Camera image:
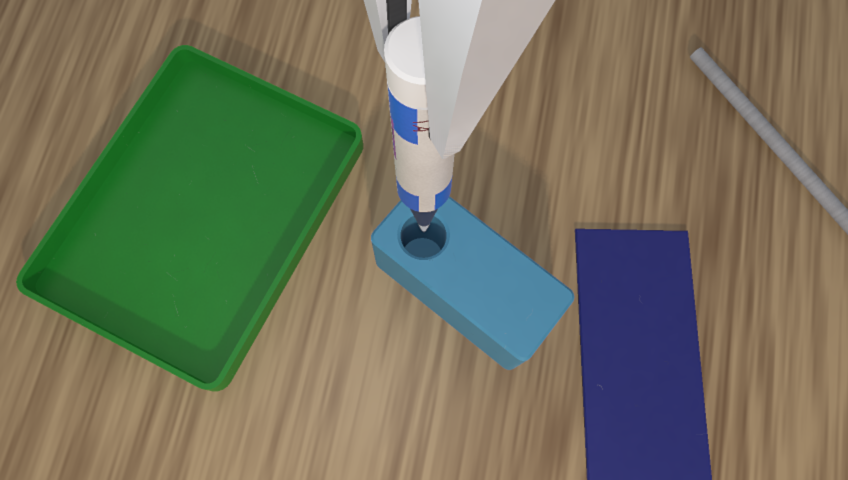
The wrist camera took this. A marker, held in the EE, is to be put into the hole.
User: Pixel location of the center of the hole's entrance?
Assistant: (423, 234)

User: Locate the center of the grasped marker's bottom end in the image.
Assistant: (423, 229)

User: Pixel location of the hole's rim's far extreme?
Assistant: (424, 212)

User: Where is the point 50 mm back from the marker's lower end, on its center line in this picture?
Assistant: (424, 177)

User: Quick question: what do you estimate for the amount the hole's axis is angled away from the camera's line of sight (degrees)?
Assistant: 16°

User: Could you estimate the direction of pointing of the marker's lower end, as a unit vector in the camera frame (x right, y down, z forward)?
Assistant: [0.00, 0.32, 0.95]

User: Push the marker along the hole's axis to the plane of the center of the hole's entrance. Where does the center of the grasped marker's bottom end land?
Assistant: (423, 234)

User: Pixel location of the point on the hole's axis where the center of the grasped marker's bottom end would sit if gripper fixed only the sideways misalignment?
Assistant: (423, 229)

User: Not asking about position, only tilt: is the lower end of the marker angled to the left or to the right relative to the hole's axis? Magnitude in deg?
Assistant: right, 1°

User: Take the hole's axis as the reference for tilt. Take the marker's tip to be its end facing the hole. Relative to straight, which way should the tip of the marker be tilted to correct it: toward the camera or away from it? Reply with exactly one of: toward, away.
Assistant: away

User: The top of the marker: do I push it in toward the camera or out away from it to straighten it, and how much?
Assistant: In toward the camera, 3 degrees
